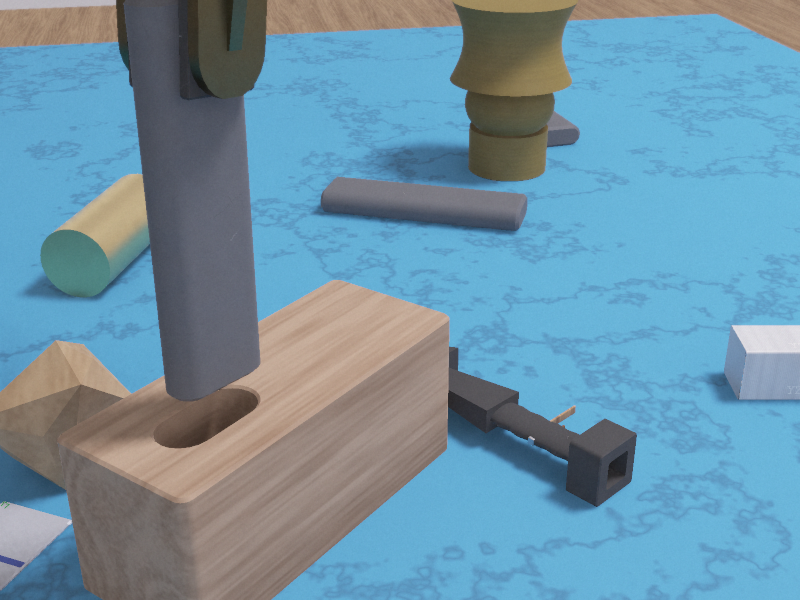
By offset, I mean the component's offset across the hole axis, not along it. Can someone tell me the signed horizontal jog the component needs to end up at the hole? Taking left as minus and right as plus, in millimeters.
-2.3 mm

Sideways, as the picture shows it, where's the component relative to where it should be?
Too far right

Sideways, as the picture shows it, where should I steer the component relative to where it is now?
Further left

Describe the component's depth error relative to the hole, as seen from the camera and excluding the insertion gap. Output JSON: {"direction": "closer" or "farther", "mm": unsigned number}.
{"direction": "farther", "mm": 2.4}

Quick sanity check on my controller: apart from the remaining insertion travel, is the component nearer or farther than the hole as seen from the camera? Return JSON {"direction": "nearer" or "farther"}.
{"direction": "farther"}

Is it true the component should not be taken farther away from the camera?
Yes

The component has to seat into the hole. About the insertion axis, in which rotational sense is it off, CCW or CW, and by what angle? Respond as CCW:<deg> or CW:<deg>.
CW:4

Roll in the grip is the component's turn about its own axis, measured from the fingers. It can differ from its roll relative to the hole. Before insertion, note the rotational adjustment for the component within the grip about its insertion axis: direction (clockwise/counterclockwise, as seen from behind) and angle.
Counterclockwise, 4°

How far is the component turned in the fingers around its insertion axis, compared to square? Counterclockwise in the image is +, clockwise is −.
-4°

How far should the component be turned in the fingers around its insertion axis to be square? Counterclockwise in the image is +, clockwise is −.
4°
